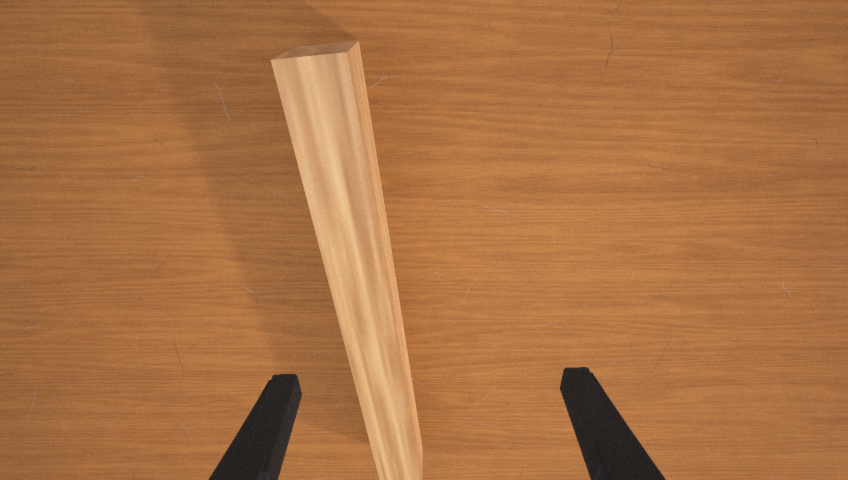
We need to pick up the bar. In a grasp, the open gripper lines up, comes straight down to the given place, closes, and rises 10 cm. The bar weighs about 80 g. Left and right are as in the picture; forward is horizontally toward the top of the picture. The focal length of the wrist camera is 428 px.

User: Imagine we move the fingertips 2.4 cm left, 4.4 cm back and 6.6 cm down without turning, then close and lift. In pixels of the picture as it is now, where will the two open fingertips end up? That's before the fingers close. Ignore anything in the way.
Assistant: (297, 330) and (446, 326)

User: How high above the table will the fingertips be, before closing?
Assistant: 1.8 cm

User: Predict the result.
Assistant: It's held firmly, and lifts cleanly.

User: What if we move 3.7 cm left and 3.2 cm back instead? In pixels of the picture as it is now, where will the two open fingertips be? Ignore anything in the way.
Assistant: (187, 460) and (413, 455)

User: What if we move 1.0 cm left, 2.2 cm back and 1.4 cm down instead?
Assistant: (289, 396) and (503, 391)

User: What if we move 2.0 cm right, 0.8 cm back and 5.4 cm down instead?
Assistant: (392, 280) and (569, 276)

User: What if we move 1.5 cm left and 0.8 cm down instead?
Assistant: (249, 360) and (494, 354)

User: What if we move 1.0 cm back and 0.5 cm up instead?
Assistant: (301, 427) and (559, 422)

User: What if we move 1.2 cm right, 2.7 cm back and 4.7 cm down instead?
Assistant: (372, 332) and (545, 327)
